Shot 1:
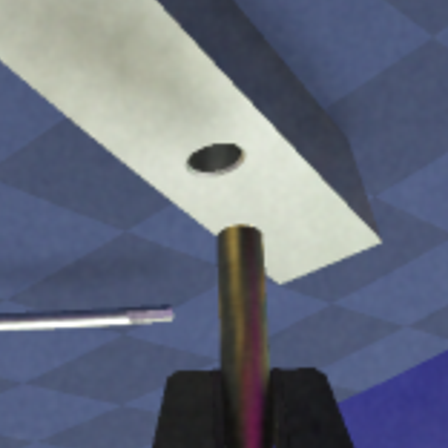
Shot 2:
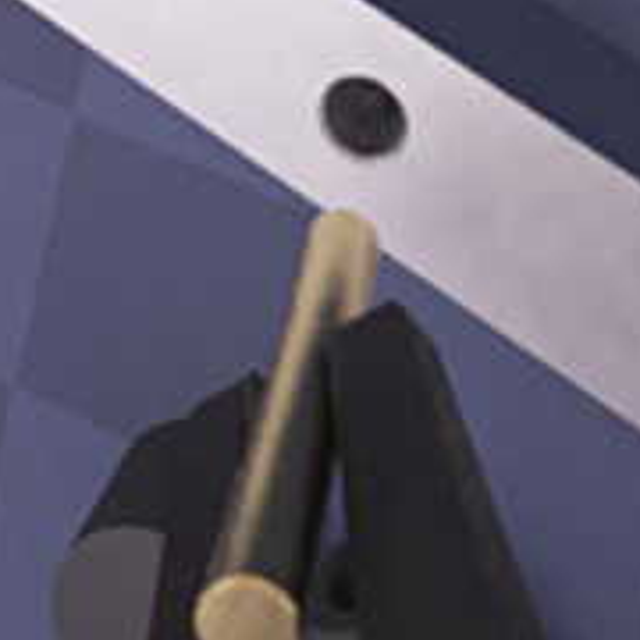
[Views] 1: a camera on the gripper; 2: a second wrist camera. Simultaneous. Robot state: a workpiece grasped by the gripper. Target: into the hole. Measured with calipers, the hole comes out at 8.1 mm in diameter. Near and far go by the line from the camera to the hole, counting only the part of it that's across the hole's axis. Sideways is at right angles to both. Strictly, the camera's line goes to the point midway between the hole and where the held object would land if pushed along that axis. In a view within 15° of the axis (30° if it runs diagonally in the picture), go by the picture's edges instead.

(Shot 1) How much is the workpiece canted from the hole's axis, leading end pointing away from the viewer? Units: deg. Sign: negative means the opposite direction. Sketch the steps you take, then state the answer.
If it were straight, the workpiece would be seen about 63° from end-on
It's seen about 61° from end-on
Its back end leans 63 - 61 = 2° toward the viewer, so its leading end points away from the viewer
So: 2
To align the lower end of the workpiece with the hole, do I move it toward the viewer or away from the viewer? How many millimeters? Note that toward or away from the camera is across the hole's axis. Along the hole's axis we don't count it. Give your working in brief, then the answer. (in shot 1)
Shot 1: leading end at (239, 234), hole at (215, 160)
Shot 2: leading end at (344, 243), hole at (362, 120)
Let g be the gap along the axis, d the offset away from shot 1's camera, and s the offset to the right in shot 1
s ≈ 0.9 mm
In shot 1 it looks 10.9 mm out along the axis: 0.85 g + 0.53 d = 10.9
In shot 2 it looks 3.5 mm across the axis (right is positive): -0.93 d - 0.36 s = 3.5
Solving: g = 15.4 mm, d = -4.1 mm
So: Away, 4.1 mm
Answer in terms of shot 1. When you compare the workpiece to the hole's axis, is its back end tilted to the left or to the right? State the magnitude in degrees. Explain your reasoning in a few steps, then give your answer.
Leading end at (239, 234)
30 mm back along its center line: (248, 439)
If it were straight, that would be at (288, 435)
The difference has a component of 40.2 px to the left
At about 8.18 px/mm, that's 40.2 / 8.18 = 4.9 mm
Its back end leans asin(4.9 / 30) = 9° that way, so its leading end points to the right
So: Left, 9 degrees
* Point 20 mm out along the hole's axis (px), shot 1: (243, 277)
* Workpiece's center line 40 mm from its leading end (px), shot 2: (272, 537)
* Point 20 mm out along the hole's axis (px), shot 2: (305, 227)
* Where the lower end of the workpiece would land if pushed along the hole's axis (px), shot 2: (384, 159)
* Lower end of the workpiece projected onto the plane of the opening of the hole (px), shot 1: (218, 144)
